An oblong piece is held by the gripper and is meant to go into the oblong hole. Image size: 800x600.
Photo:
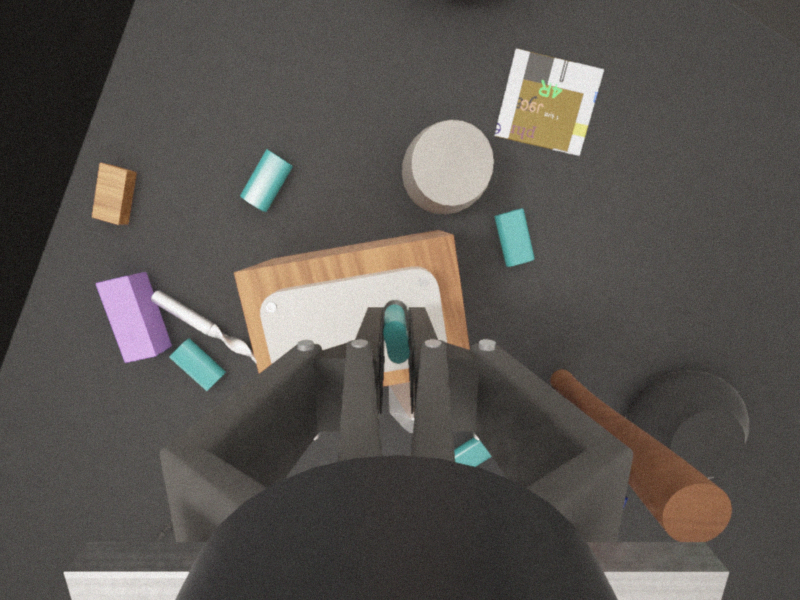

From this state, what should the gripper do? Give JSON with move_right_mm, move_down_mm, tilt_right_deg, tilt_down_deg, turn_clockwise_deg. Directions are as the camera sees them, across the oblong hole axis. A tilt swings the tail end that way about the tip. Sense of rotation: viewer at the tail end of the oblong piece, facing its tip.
{"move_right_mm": 0.3, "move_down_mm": -0.7, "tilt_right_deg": 0, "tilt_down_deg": 0, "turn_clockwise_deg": 0}
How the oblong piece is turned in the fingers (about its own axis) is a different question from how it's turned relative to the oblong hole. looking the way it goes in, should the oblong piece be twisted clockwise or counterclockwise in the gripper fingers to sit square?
clockwise
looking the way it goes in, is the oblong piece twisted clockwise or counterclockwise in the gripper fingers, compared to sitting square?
counterclockwise
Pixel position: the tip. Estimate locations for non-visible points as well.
[396, 323]
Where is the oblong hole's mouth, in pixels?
[397, 321]
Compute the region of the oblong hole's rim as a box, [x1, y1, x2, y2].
[383, 300, 410, 342]
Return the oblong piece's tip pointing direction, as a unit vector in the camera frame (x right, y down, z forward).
[0.00, -0.20, 0.98]
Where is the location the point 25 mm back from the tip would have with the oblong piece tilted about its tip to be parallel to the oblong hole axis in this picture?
[396, 339]
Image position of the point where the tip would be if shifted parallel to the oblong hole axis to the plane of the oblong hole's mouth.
[396, 322]
